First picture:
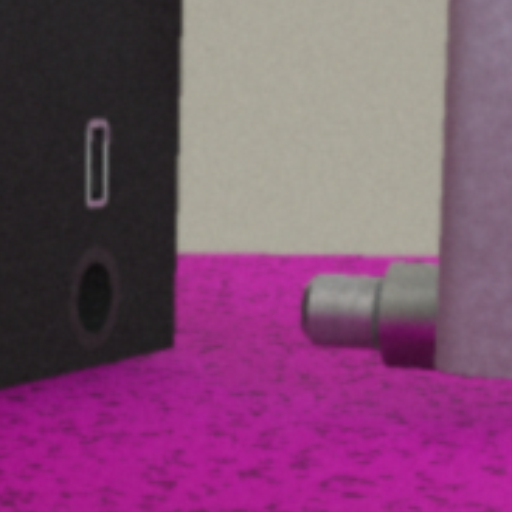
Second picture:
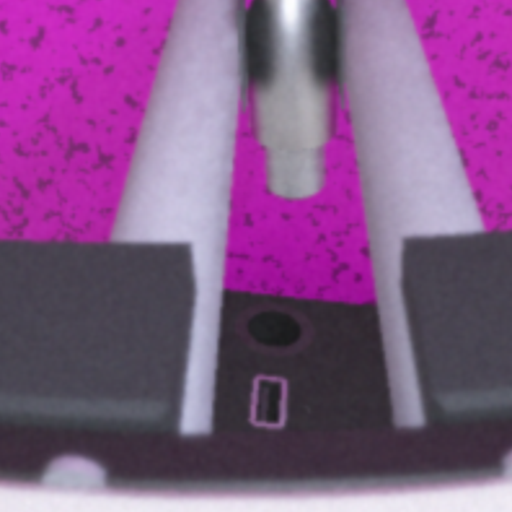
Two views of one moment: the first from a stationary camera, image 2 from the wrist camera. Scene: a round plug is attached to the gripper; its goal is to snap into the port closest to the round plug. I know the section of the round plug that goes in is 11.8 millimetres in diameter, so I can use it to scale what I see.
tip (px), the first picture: [307, 309]
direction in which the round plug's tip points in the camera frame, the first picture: [-0.94, -0.08, 0.33]
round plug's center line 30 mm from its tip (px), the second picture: [291, 53]
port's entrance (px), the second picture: [274, 328]
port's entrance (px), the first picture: [94, 297]
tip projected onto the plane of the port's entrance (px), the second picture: [274, 331]
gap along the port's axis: 39.6 mm

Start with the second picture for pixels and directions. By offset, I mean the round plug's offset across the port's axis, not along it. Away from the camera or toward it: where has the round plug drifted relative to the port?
Toward it
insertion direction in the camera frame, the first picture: [-0.88, -0.10, 0.46]

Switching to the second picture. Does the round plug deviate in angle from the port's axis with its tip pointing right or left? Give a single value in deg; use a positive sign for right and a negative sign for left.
8
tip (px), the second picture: [295, 188]
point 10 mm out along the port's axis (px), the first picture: [146, 301]
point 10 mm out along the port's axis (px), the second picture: [279, 296]
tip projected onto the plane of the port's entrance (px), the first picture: [94, 292]
